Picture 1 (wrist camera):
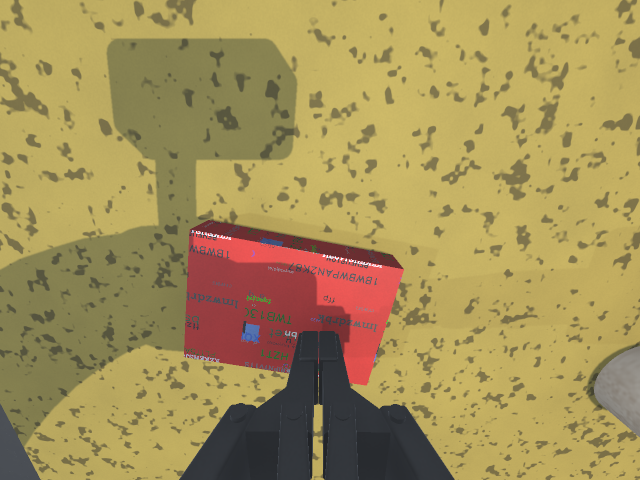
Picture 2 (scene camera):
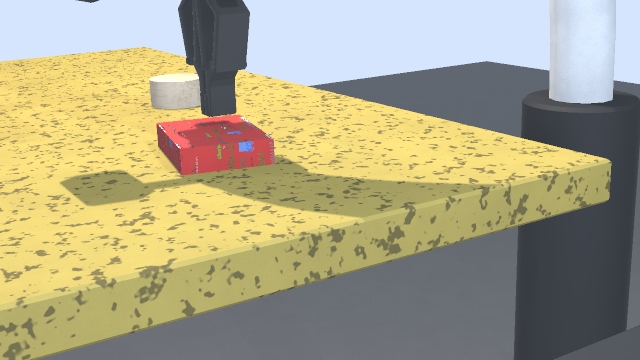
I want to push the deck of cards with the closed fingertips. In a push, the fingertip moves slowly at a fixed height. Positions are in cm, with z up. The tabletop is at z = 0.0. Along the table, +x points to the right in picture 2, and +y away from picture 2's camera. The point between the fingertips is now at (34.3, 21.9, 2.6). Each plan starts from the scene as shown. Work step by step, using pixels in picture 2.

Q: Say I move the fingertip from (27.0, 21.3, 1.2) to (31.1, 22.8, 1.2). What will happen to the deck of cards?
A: Center of mass: (212, 142)
Path: (119, 136) to (179, 130)
Looking along the push, its line passes 3.5 cm left of the center of mass.
Pushing on the left turns it clockwise.
Answer: It slides, and turns clockwise by about 20° (seen from above).

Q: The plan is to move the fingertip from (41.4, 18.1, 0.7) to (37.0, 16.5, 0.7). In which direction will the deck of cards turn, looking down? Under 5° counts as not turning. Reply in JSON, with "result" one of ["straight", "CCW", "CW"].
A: Center of mass: (212, 142)
Path: (317, 148) to (252, 156)
Looking along the push, its line passes 4.3 cm left of the center of mass.
Pushing on the left turns it clockwise.
Answer: {"result": "CW"}

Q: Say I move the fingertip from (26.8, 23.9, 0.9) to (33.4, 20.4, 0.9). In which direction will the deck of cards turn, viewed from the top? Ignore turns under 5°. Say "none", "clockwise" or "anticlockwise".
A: Center of mass: (212, 142)
Path: (123, 133) to (206, 141)
Looking along the push, its line passes 0.1 cm left of the center of mass.
The fingertip meets that side 47° from head-on, so it slides along it, and the force ends up left of the center of mass.
That turns it clockwise.
Answer: clockwise

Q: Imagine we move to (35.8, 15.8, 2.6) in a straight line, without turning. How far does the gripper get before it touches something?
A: Path of the gripper's tip: (219, 113) to (231, 131)
Height above the table: 2.6 cm to 2.6 cm
Nothing is in the way.
Answer: All the way

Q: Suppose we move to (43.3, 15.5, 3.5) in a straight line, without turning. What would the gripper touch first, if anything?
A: Path of the gripper's tip: (219, 113) to (346, 115)
Height above the table: 2.6 cm to 3.5 cm
Nothing is in the way.
Answer: Nothing

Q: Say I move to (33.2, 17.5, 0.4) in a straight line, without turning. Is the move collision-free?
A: Path of the gripper's tip: (219, 113) to (197, 158)
Height above the table: 2.6 cm to 0.4 cm
After 1.9 cm, a finger hits the deck of cards at (197, 131).
Answer: No.

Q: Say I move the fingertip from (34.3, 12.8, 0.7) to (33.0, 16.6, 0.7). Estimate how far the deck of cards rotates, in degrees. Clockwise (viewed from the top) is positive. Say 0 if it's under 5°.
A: Center of mass: (212, 142)
Path: (206, 171) to (192, 157)
Looking along the push, its line passes 2.1 cm left of the center of mass.
Pushing on the left turns it clockwise.
Answer: 9

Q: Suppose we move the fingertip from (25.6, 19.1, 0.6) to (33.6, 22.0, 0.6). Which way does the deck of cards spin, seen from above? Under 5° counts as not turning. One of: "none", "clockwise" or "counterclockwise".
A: Center of mass: (212, 142)
Path: (93, 153) to (212, 140)
Looking along the push, its line passes 1.9 cm left of the center of mass.
Pushing on the left turns it clockwise.
Answer: clockwise
